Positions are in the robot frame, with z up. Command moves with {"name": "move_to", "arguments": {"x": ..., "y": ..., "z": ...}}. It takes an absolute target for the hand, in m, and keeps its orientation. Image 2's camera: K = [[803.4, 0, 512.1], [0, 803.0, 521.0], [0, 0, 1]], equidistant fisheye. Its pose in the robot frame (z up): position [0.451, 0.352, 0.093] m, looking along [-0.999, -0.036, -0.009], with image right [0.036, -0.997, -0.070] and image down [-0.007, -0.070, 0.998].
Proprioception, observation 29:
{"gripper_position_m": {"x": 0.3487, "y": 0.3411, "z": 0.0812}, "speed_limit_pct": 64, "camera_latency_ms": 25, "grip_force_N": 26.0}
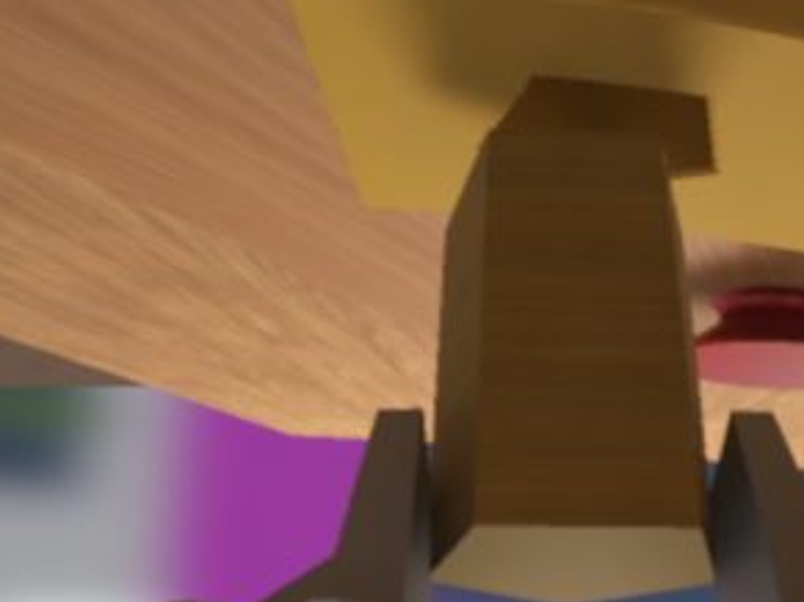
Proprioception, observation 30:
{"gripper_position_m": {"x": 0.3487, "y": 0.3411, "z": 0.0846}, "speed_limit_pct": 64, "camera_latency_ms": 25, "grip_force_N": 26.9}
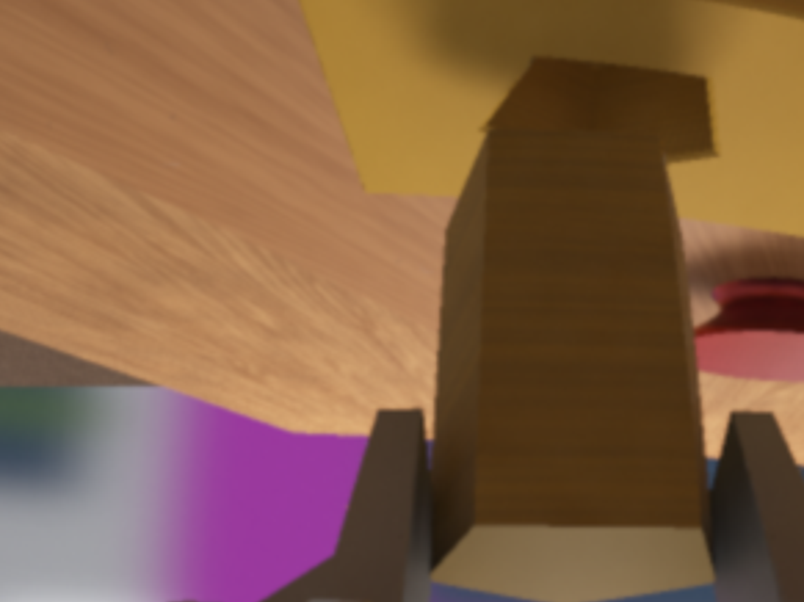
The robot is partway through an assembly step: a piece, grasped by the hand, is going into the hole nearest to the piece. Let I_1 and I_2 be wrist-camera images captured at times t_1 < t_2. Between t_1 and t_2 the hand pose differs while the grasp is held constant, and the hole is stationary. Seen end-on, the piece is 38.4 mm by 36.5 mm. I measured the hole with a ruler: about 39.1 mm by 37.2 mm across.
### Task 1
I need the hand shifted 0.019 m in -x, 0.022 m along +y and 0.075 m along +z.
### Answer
{"name": "move_to", "arguments": {"x": 0.3297, "y": 0.3631, "z": 0.1596}}
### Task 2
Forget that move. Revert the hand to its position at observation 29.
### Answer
{"name": "move_to", "arguments": {"x": 0.3487, "y": 0.3411, "z": 0.0812}}
